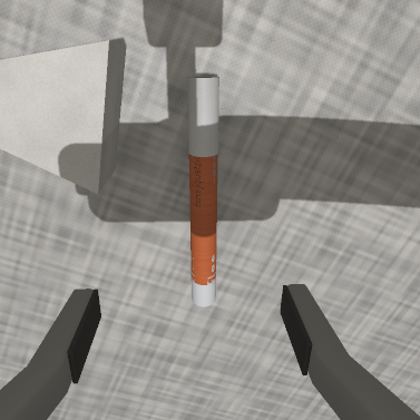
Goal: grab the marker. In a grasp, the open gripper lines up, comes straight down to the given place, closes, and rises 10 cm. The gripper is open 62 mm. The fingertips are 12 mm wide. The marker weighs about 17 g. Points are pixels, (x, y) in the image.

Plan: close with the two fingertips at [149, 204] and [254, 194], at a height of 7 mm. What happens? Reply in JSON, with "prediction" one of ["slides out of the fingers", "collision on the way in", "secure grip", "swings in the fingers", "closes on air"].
{"prediction": "secure grip"}
